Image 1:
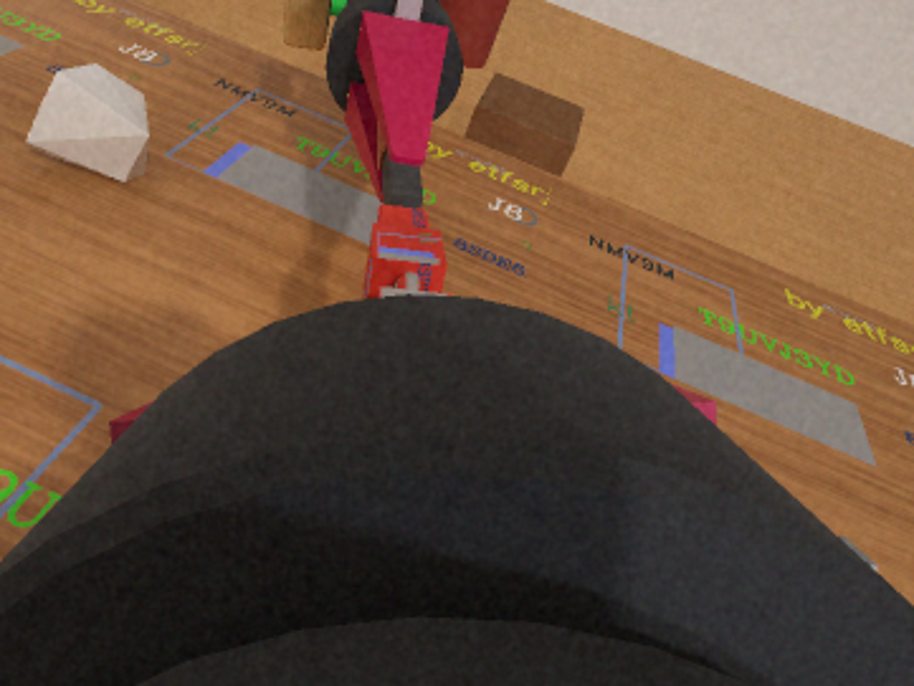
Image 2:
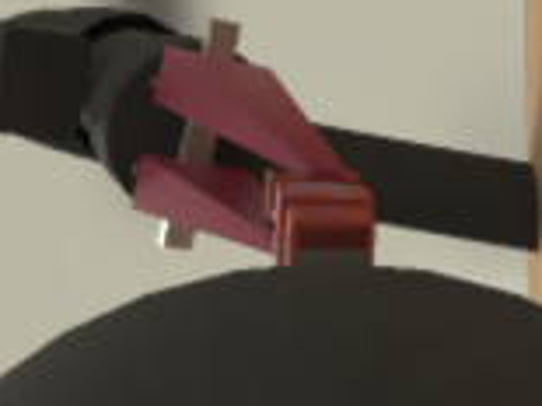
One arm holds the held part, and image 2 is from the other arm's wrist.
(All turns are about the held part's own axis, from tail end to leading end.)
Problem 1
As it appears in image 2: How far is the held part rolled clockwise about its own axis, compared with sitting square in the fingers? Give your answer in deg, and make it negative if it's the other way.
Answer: -11
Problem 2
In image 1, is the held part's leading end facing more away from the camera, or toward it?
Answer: away
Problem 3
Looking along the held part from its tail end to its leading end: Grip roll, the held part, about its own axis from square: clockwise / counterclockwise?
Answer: clockwise
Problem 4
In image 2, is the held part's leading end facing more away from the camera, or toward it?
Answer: toward
